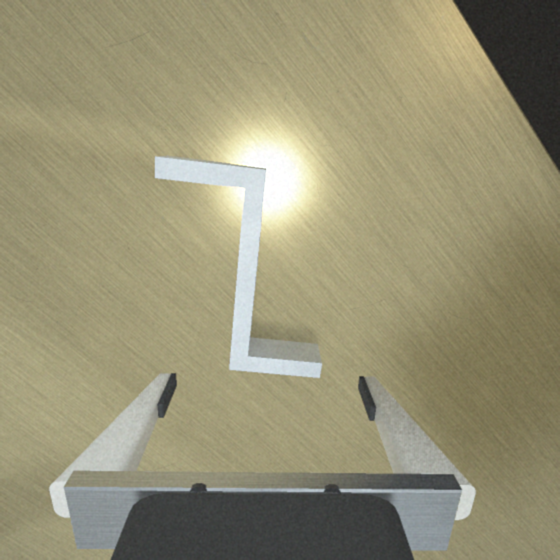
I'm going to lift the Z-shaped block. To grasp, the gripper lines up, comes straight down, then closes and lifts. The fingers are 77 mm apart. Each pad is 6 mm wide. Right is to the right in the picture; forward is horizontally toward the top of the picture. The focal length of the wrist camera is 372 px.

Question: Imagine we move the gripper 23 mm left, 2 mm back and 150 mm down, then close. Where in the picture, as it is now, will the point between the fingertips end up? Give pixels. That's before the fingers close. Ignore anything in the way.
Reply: (241, 273)

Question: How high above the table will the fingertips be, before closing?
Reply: 21 mm

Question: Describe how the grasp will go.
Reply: It's held firmly, and lifts cleanly.
